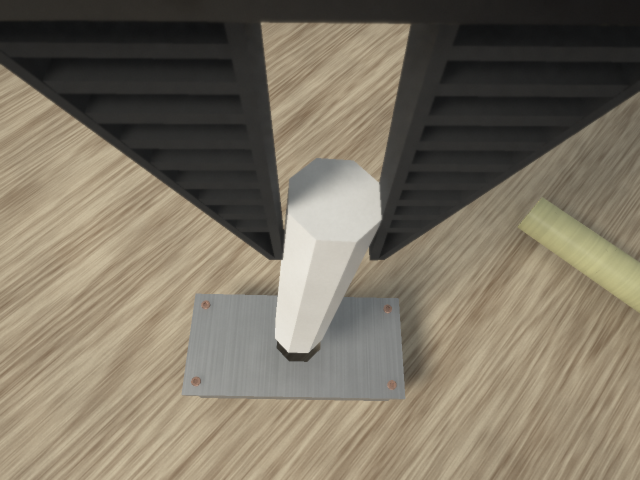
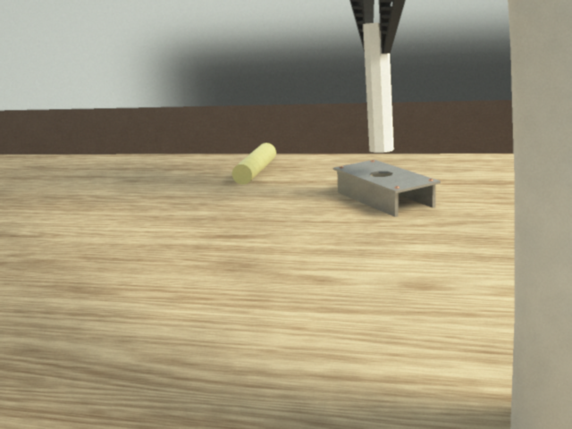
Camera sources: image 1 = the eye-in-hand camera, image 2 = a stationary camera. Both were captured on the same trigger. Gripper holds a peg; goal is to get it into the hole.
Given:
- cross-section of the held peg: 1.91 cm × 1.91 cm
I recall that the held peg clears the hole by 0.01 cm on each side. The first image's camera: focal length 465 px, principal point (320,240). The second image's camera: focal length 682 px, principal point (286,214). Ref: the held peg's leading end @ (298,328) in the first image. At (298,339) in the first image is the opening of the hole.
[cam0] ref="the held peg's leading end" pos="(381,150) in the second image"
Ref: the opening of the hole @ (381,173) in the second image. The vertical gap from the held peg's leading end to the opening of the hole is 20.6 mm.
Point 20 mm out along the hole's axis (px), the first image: (298,327)
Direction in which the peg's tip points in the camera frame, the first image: [-0.11, 0.43, 0.90]
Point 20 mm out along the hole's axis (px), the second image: (380,151)
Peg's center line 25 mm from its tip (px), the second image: (380,120)
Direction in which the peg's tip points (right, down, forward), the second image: [0.08, 0.97, 0.24]
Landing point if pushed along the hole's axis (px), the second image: (381,173)
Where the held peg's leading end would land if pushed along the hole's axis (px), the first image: (299,341)
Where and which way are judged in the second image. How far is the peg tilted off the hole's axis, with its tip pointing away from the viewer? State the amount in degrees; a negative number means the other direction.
-4
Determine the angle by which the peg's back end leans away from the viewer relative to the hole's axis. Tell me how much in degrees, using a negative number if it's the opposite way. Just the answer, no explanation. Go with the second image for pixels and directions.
+4
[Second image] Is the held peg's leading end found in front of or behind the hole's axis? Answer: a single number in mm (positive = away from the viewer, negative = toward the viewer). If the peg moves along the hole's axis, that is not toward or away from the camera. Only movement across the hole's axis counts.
+0.7
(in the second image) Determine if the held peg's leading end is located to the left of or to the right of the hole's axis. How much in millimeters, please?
0.6 mm right
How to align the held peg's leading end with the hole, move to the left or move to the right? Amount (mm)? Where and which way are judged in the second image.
0.6 mm left
